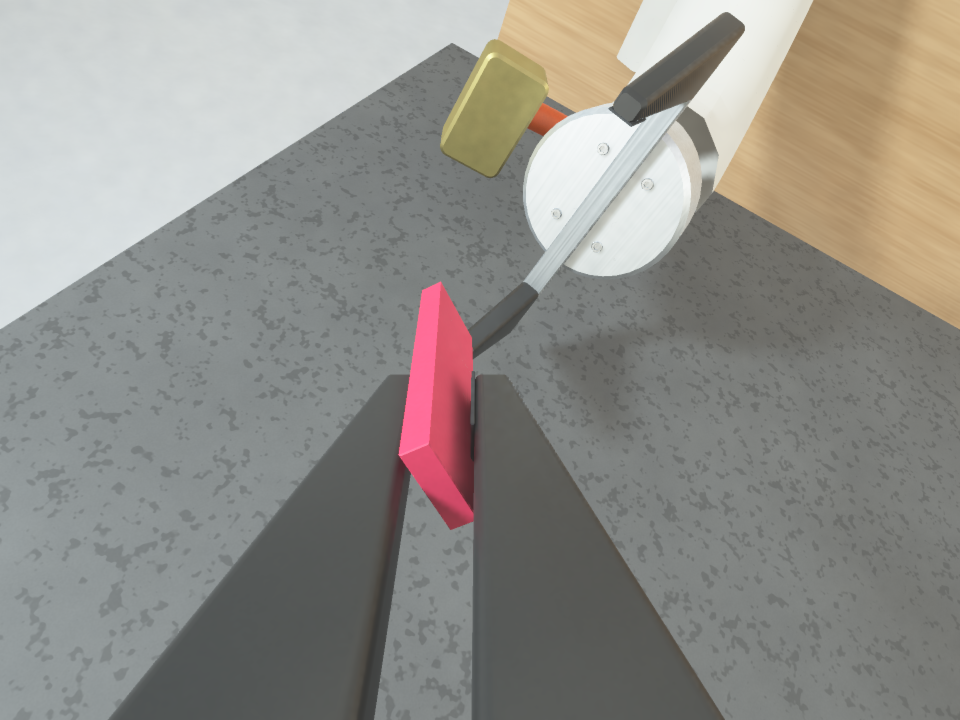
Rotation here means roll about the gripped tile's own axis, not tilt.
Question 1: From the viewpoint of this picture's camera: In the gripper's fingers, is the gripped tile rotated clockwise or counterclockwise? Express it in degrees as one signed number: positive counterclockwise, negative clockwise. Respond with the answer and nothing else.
25.8
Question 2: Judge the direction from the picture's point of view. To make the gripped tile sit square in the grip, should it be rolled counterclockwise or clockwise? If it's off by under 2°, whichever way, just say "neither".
Clockwise
